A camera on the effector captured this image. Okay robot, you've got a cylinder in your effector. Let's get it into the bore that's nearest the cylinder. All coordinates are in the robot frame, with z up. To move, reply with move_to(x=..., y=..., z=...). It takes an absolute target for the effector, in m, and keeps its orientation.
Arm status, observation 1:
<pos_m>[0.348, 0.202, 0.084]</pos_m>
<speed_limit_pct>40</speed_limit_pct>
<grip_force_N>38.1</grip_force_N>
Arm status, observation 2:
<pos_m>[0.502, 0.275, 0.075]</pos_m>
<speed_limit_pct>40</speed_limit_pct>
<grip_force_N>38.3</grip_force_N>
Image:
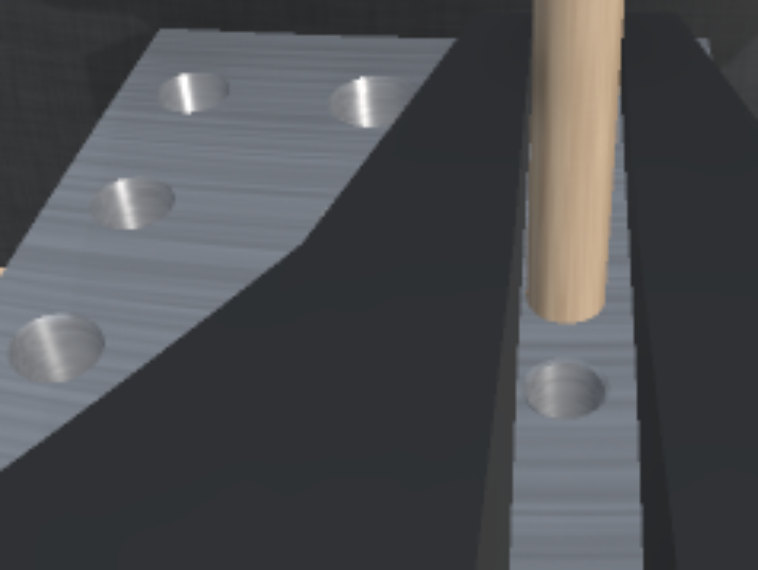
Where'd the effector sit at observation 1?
[0.348, 0.202, 0.084]
